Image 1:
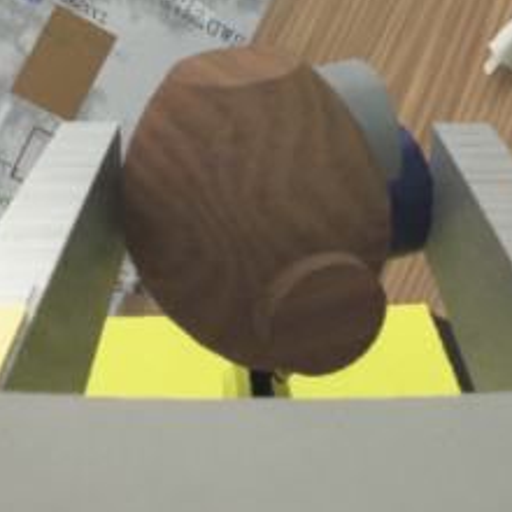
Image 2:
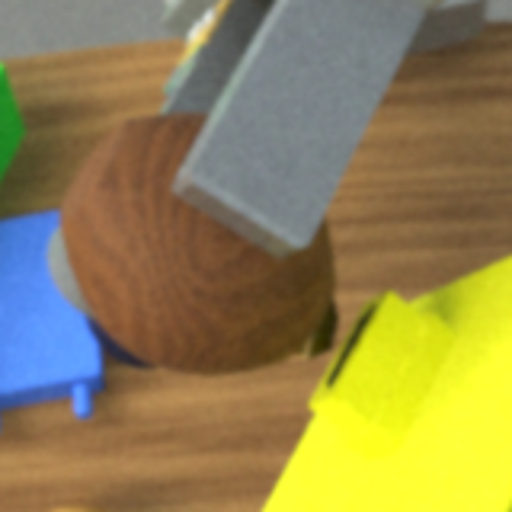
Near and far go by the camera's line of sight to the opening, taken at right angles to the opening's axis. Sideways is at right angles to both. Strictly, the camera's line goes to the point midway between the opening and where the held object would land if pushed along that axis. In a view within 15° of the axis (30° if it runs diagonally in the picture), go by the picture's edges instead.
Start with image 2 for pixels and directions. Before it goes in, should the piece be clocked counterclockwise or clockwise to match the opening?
clockwise
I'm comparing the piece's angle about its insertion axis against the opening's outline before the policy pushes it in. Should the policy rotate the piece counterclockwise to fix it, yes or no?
No.
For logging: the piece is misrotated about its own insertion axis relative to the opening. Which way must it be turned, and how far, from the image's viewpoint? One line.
clockwise 16 degrees
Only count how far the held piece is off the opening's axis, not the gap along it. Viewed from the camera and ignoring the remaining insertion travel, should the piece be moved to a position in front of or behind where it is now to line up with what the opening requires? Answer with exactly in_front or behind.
in_front
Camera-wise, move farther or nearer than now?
Nearer
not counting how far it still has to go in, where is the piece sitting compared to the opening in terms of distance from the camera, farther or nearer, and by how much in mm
farther, 2 mm
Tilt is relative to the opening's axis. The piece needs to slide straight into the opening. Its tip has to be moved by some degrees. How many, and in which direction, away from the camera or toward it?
9 degrees, toward the camera.
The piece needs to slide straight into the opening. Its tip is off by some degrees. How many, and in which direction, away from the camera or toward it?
9 degrees, away from the camera.
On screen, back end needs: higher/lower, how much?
Higher, 2°
